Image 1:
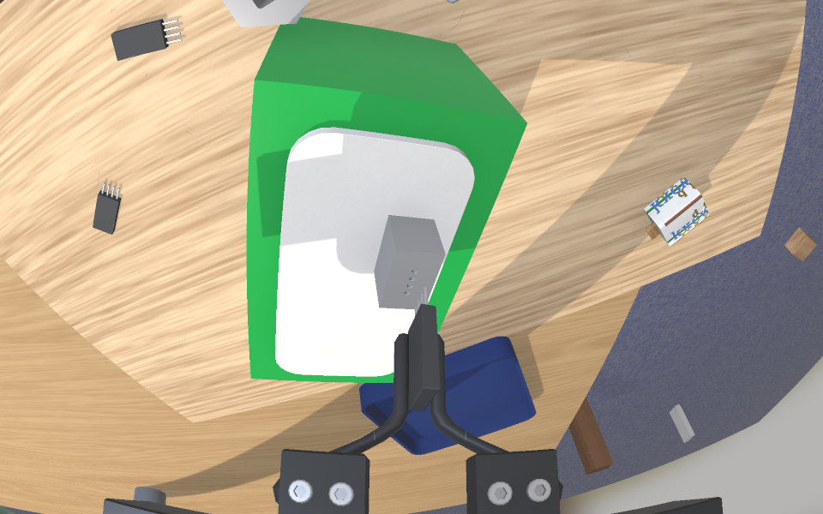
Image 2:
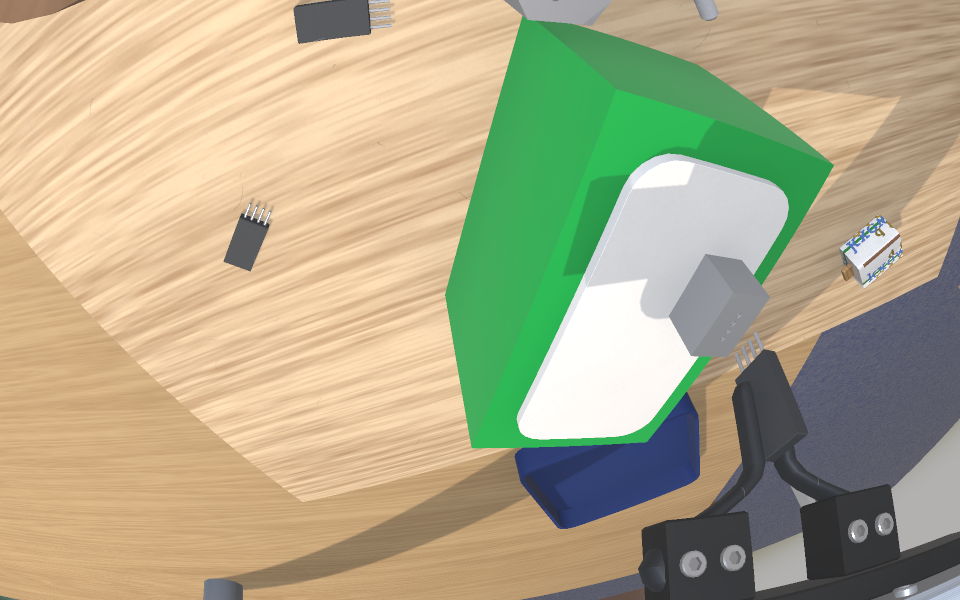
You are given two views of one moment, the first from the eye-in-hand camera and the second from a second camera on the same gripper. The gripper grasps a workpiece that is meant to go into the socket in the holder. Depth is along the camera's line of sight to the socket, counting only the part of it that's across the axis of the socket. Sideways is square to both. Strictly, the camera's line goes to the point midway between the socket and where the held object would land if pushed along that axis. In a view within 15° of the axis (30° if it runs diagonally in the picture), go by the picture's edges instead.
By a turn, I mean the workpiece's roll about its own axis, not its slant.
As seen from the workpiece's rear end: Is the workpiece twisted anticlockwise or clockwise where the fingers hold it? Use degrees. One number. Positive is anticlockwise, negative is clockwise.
-14
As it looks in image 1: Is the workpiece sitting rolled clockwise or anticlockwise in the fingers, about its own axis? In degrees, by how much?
14° clockwise
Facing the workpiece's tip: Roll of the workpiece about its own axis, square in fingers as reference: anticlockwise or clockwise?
Anticlockwise
